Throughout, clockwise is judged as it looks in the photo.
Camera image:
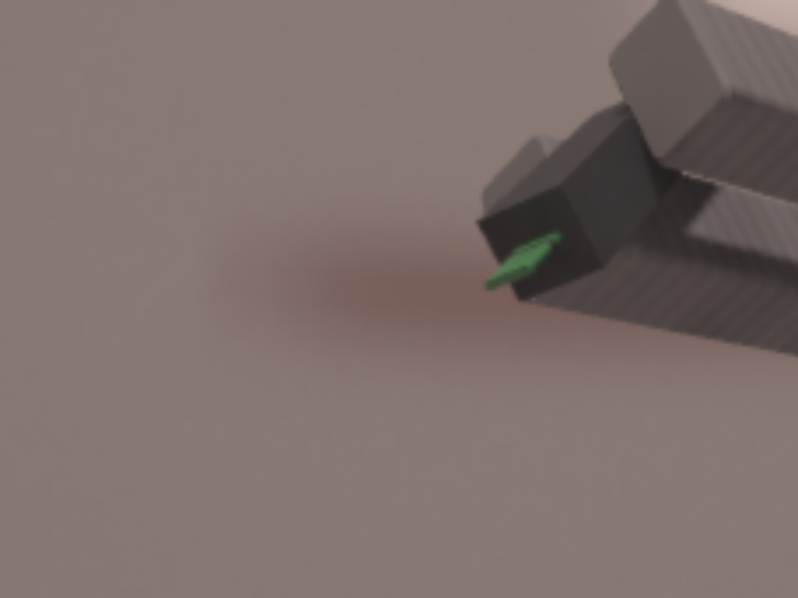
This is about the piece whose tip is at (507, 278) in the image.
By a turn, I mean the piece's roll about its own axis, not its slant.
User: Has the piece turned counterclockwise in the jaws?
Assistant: no
